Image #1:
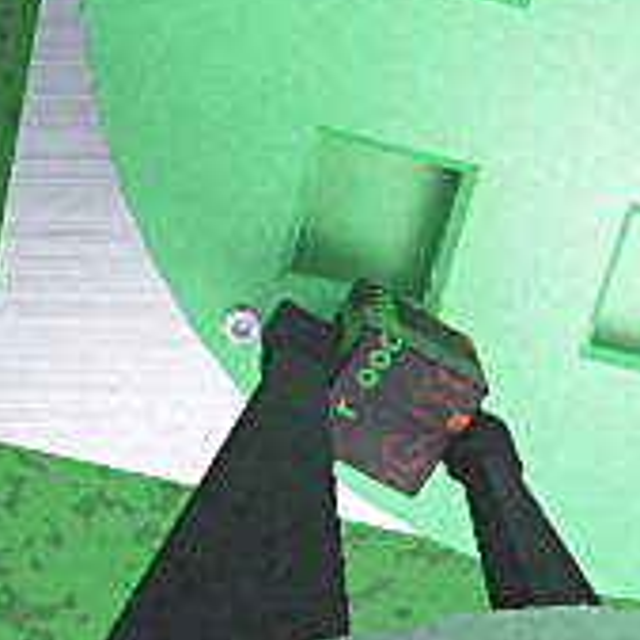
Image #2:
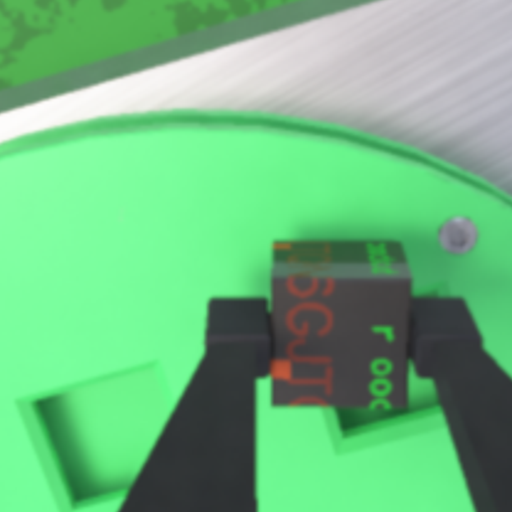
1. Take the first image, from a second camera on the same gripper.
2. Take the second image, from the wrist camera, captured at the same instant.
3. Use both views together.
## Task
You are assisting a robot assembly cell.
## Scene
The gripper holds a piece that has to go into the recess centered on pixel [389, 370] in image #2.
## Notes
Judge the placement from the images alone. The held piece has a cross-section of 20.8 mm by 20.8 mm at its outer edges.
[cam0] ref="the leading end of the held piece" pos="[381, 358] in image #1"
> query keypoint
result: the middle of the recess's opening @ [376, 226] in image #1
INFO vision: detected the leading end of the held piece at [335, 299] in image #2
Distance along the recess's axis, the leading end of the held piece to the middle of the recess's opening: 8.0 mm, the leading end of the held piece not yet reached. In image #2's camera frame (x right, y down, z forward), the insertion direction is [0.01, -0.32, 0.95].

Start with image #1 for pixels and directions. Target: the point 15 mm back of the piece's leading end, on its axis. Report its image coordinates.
[388, 398]
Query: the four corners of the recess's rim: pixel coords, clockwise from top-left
[323, 139], [466, 174], [426, 310], [288, 277]
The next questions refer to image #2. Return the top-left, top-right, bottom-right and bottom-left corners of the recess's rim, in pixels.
[308, 329], [438, 293], [469, 410], [343, 444]
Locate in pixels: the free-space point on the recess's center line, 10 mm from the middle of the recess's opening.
[396, 395]
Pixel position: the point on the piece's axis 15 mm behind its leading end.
[338, 331]
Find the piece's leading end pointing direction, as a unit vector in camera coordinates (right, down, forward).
[0.04, -0.29, 0.96]
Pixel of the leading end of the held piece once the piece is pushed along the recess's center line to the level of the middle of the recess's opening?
[332, 282]
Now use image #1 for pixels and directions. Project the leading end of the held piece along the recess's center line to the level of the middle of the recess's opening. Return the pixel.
[378, 341]
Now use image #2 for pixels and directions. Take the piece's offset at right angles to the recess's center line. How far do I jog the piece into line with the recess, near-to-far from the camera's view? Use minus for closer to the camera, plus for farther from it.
+18.5 mm
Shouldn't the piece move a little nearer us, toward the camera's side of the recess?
No
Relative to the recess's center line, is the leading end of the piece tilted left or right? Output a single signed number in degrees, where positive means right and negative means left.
1
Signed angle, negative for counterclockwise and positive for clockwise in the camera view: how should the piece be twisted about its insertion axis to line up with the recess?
-17°
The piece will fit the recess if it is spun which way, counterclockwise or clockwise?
counterclockwise
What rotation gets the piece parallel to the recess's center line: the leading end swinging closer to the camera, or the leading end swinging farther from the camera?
Closer
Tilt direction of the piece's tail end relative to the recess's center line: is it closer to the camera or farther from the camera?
Closer
